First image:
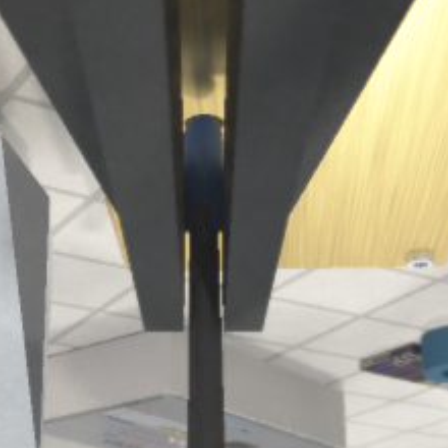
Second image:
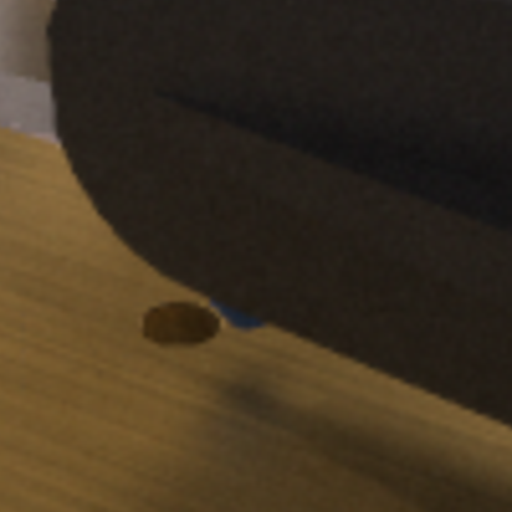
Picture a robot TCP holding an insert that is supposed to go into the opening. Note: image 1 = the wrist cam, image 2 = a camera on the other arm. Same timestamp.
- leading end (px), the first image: (202, 118)
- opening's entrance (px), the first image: (204, 124)
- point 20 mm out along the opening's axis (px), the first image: (204, 264)
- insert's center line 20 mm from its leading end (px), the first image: (204, 274)
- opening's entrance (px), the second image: (180, 323)
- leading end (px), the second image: (255, 318)
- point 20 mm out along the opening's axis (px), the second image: (167, 43)
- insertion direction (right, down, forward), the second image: [0.04, 0.89, 0.45]
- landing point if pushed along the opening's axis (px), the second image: (255, 350)
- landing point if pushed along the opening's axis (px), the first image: (202, 102)
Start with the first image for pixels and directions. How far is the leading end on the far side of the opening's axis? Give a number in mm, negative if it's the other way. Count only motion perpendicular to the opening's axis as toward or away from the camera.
-5.9
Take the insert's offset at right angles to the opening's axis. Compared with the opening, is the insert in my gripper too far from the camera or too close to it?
It's too close to the camera.
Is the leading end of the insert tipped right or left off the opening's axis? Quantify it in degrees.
left, 0.6 degrees
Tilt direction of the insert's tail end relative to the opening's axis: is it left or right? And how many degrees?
right, 0.6 degrees
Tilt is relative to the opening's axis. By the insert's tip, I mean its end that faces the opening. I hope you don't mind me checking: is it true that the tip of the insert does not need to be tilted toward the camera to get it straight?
Yes
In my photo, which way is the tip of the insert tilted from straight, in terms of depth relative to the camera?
Toward the camera
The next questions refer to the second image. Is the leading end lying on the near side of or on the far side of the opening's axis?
near side
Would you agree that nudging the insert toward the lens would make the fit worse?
Yes
